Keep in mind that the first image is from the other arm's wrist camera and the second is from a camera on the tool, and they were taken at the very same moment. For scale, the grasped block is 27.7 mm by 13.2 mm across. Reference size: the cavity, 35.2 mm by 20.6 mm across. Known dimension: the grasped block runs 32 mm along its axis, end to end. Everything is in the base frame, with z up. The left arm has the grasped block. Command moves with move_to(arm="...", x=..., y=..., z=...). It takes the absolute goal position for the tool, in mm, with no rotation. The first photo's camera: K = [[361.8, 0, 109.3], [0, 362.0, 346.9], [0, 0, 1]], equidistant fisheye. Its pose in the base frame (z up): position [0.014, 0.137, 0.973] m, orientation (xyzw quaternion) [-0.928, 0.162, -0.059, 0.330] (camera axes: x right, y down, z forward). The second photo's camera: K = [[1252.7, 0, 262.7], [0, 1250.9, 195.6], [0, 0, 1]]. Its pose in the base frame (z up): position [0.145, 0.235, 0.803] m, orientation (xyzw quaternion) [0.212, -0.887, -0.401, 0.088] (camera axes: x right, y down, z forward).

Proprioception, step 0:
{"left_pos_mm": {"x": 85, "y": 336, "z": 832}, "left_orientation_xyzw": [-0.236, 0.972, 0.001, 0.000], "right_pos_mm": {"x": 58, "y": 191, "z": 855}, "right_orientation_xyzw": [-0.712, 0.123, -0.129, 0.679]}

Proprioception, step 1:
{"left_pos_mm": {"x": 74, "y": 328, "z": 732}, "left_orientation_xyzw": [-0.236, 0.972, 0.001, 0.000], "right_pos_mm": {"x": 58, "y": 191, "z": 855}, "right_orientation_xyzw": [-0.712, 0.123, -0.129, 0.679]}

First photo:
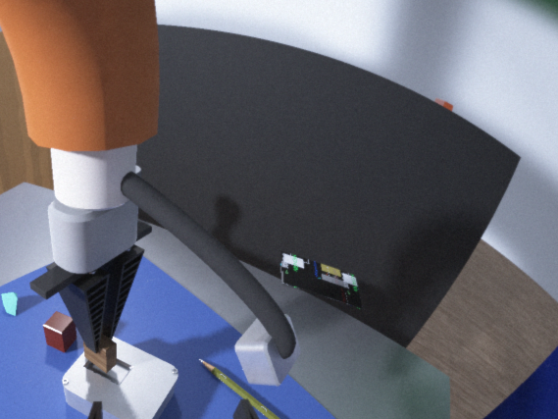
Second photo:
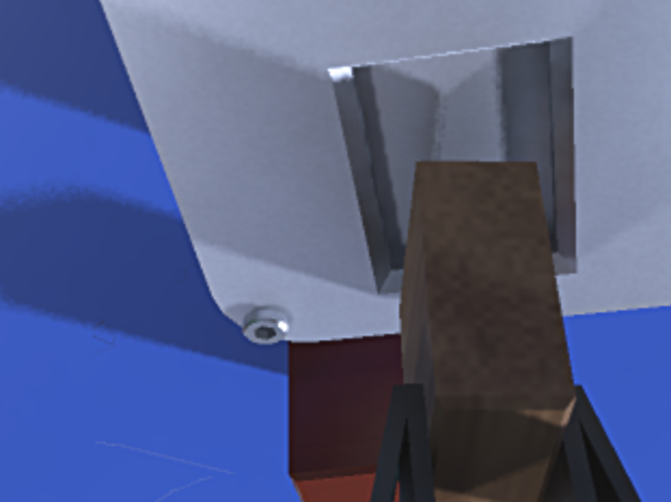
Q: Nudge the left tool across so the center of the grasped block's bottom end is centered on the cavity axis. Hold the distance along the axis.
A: move_to(arm="left", x=79, y=320, z=732)

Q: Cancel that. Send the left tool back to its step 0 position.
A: move_to(arm="left", x=85, y=336, z=832)

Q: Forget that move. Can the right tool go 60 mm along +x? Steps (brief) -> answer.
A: Now at {"x": 58, "y": 191, "z": 855}
Move by {"x": 60, "y": 0, "z": 0}
x: 58 + 60 = 118
y: 191 + 0 = 191
z: 855 + 0 = 855
=> move_to(arm="right", x=118, y=191, z=855)
